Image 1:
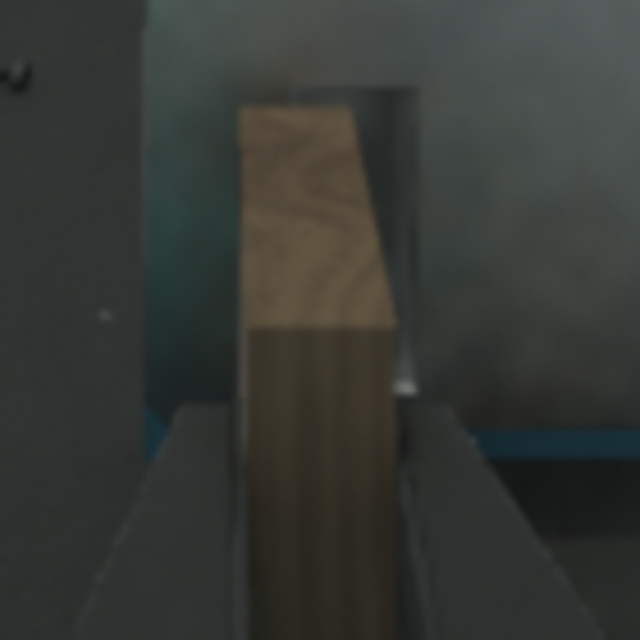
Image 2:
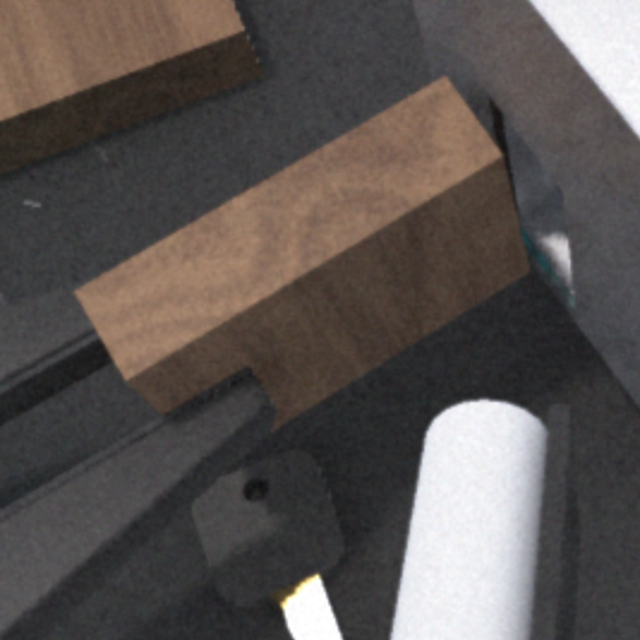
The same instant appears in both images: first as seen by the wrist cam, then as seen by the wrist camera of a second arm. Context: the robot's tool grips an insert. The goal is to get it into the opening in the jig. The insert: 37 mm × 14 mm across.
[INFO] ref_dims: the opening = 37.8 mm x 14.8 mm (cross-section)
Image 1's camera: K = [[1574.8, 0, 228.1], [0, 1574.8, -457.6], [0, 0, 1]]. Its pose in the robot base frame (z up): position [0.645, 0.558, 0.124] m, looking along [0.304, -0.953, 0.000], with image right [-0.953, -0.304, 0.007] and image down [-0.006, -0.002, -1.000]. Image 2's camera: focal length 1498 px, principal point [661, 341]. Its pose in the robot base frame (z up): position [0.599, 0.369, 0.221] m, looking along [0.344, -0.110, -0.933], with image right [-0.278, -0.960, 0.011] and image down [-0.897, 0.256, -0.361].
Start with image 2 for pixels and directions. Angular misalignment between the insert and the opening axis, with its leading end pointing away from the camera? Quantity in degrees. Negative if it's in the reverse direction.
-2
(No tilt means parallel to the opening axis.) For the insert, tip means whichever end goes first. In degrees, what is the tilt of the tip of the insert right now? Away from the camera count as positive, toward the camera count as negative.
-2°
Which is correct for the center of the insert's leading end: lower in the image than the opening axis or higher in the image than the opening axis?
Higher
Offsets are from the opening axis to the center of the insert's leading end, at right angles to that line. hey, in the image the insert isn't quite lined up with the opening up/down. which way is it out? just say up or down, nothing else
up
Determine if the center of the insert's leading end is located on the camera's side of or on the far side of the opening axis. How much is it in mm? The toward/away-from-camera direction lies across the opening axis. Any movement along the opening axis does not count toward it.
Far side, 3.6 mm
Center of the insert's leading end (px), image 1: [294, 251]
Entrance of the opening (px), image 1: [353, 239]
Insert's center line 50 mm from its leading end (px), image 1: [318, 498]
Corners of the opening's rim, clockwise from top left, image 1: [297, 94], [411, 93], [409, 385], [295, 386]
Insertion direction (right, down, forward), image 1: [-0.03, 0.00, 1.00]
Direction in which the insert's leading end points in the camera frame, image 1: [0.00, -0.02, 1.00]
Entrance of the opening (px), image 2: [535, 211]
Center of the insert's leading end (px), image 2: [491, 180]
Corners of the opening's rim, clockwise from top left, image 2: [492, 103], [558, 188], [571, 304], [516, 231]
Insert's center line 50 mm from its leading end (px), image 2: [172, 371]
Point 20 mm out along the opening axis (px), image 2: [412, 289]
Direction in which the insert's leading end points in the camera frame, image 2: [0.83, -0.53, 0.19]
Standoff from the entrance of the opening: 2.3 mm
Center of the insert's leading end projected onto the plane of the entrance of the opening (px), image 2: [504, 172]
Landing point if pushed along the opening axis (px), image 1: [293, 243]
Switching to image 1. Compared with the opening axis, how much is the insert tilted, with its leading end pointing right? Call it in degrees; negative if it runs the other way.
2
